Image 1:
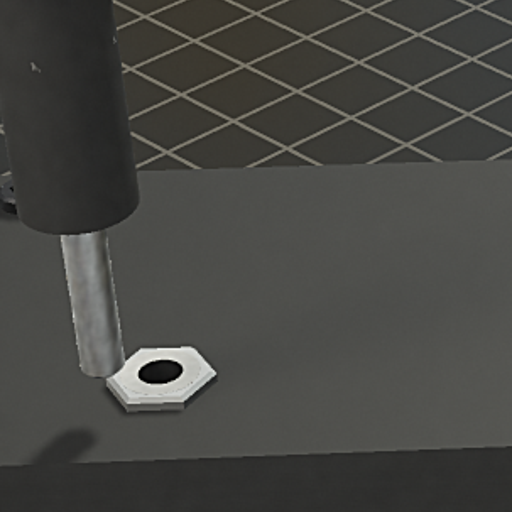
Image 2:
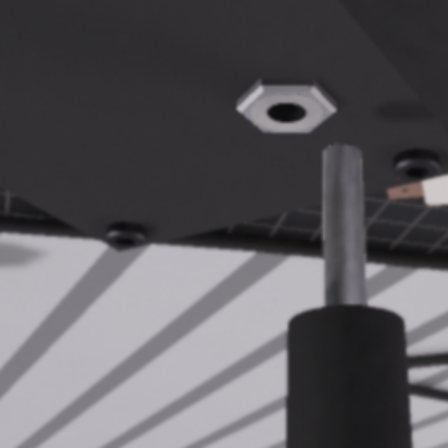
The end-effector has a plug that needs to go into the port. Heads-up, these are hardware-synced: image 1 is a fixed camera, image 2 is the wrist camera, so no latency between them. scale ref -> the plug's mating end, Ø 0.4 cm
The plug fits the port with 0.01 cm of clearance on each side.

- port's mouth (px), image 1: (160, 372)
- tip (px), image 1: (103, 370)
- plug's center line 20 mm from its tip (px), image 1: (75, 184)
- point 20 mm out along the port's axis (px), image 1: (135, 190)
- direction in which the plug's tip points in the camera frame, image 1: [-0.01, 0.85, 0.52]
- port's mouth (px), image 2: (286, 112)
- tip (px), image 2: (341, 148)
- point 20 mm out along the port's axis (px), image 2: (283, 304)
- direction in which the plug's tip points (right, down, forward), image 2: [-0.01, -0.81, 0.59]
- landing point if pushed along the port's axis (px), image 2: (341, 121)
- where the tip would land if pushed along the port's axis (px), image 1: (108, 398)
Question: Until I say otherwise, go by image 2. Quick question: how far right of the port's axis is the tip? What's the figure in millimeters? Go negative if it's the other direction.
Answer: 5.7
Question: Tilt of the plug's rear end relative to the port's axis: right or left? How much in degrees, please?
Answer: 0.0°
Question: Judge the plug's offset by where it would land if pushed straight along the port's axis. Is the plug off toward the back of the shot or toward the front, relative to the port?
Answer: Toward the back
